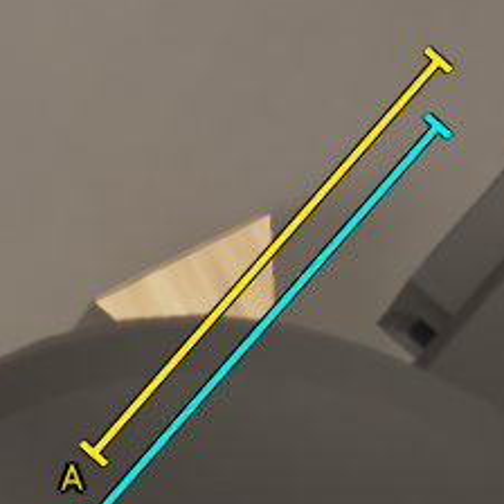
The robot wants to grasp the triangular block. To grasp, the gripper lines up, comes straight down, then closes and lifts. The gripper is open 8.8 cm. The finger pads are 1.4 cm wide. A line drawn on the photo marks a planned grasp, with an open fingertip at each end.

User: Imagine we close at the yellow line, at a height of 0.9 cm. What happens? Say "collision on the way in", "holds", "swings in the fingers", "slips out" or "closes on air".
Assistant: holds
